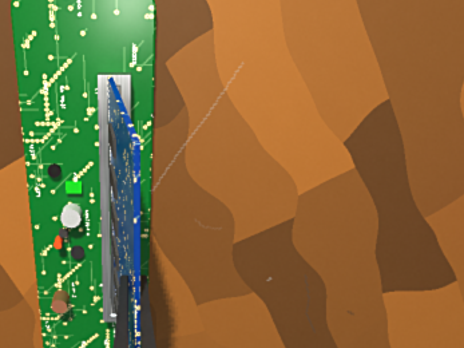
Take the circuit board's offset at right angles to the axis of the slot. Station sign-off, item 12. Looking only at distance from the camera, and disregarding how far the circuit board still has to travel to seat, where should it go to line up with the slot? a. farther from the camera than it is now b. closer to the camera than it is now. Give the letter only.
a
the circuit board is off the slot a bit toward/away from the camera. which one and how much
toward, 6 mm
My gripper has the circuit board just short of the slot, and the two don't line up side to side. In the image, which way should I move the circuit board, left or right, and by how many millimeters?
Right, 1 mm
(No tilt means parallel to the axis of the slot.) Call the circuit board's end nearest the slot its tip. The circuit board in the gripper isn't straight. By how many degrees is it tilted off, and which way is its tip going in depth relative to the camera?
5°, tip toward the camera
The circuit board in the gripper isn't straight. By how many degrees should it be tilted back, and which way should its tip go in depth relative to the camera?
5°, tip away from the camera
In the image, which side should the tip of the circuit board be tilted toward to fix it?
Right
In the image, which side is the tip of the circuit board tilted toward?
Left
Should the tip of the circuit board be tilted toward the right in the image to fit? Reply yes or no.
yes
